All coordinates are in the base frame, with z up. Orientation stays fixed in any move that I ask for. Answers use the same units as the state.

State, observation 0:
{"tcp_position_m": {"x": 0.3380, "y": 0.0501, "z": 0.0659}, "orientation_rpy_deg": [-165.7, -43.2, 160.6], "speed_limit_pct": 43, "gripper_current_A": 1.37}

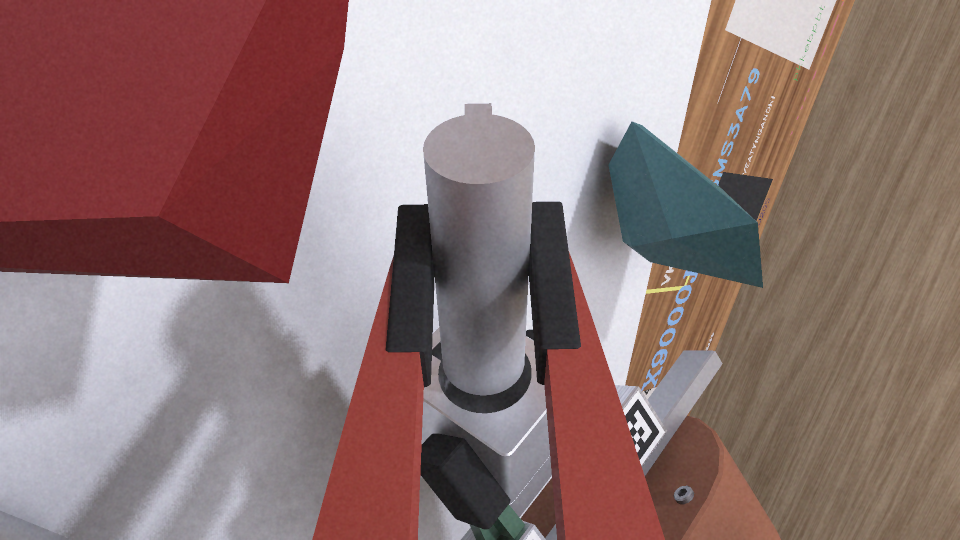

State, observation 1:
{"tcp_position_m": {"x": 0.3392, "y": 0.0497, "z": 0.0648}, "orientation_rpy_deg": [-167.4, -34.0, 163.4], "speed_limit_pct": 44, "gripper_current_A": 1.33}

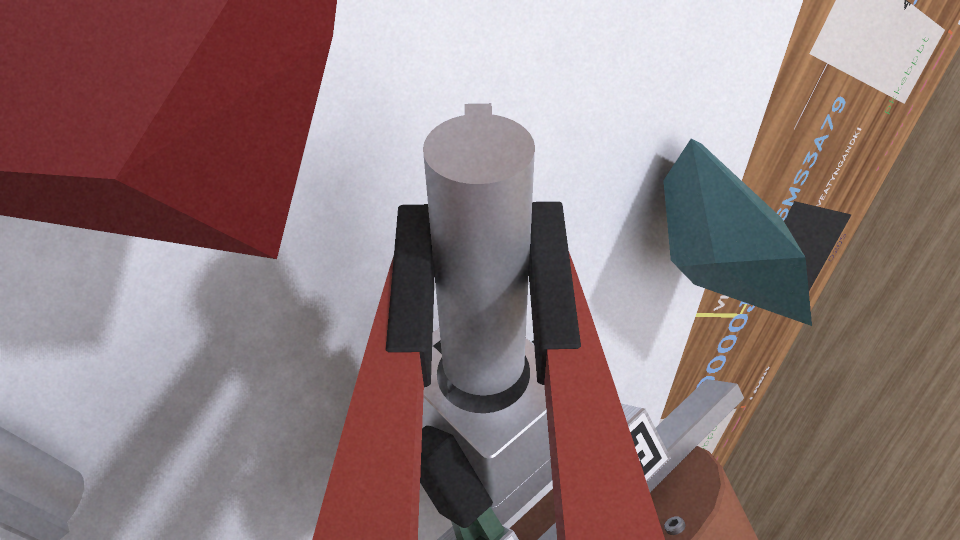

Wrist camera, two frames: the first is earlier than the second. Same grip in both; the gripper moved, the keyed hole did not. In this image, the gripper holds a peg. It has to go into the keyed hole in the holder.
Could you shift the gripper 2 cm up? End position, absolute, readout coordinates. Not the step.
{"x": 0.3392, "y": 0.0497, "z": 0.0848}

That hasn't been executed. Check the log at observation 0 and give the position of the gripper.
{"x": 0.3380, "y": 0.0501, "z": 0.0659}
